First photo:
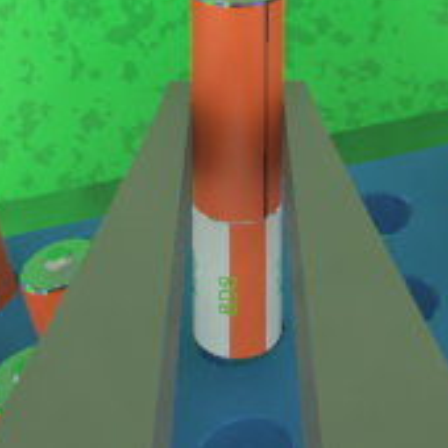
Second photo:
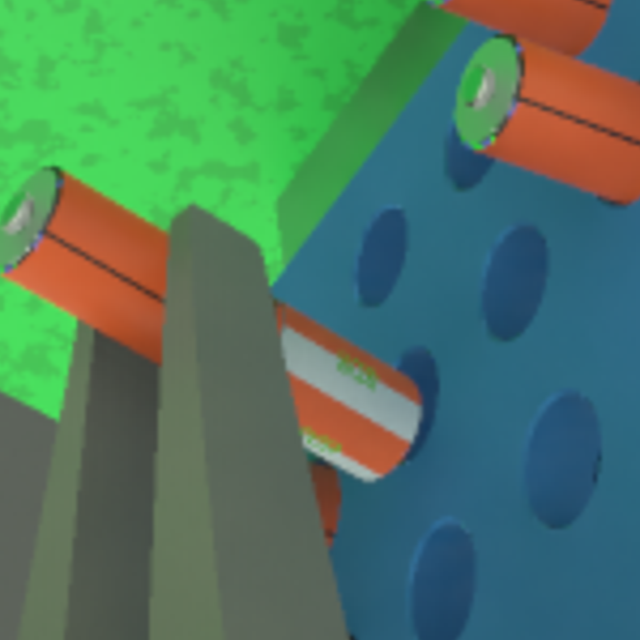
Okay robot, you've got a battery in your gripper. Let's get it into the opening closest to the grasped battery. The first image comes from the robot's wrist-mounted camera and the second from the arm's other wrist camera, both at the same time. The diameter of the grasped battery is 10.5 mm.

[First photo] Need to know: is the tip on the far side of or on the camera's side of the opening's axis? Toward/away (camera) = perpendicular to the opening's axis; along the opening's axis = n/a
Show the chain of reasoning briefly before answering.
The first photo: tip at [237, 332], opening at [241, 333]
The second photo: tip at [385, 427], opening at [406, 404]
Let g be the gap along the axis, d the offset away from the first photo's camera, and s the offset to the right in the first photo
s ≈ -0.5 mm
In the first photo it looks 0.2 mm out along the axis: 0.79 g + 0.61 d = 0.2
In the second photo it looks 2.6 mm across the axis (down is positive): -0.59 d - 0.81 s = 2.6
Solving: g = 3.1 mm, d = -3.7 mm
So: Camera's side
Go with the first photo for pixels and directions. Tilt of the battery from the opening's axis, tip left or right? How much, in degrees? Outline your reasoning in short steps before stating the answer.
Tip at [237, 332]
30 mm back along its center line: [237, 104]
If it were straight, that would be at [177, 115]
The difference has a component of 60.7 px right
At about 8.78 px/mm, that's 60.7 / 8.78 = 6.9 mm
Its back end leans asin(6.9 / 30) = 13° that way, so its tip points left
So: Left, 13°
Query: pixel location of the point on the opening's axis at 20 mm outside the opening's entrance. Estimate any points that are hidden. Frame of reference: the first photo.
[204, 196]
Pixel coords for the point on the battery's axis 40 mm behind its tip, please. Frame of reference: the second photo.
[59, 237]
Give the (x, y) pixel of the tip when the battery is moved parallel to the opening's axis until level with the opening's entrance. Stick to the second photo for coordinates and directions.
[413, 436]
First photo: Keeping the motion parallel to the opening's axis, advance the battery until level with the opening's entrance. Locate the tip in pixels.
[243, 353]
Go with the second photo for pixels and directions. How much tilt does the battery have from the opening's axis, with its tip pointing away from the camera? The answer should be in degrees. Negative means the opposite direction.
8
